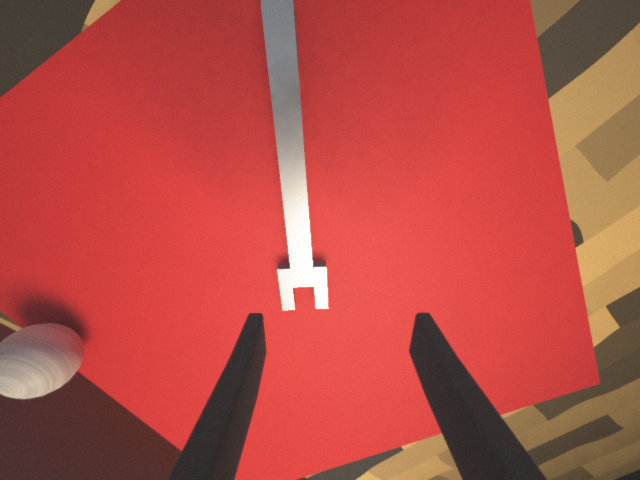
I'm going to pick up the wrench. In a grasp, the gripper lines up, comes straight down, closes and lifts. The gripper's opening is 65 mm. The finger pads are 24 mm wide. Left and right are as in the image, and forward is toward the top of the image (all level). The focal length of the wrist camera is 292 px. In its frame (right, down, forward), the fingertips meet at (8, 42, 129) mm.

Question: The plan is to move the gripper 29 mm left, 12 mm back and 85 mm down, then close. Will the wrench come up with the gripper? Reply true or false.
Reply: true

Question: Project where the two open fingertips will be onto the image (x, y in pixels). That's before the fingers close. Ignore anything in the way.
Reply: (244, 261) and (334, 261)
